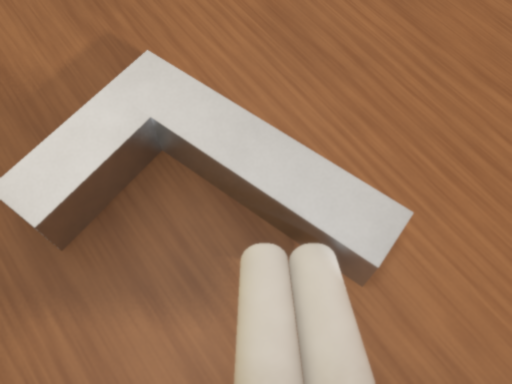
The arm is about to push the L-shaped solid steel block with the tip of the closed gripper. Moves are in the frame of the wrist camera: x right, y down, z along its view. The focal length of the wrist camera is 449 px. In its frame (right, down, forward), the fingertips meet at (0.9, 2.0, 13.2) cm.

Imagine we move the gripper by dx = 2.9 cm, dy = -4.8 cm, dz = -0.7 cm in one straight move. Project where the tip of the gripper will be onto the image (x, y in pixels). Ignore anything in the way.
(393, 94)

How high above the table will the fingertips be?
3.9 cm

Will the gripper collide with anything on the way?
Yes

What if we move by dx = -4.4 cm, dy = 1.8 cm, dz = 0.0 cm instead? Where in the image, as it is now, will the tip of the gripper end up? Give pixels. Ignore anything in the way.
(138, 322)

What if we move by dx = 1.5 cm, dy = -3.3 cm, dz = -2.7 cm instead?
(362, 140)

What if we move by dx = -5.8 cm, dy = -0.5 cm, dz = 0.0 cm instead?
(92, 245)

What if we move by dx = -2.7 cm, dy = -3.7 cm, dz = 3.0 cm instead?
(207, 147)

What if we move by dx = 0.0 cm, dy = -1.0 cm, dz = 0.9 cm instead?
(286, 224)
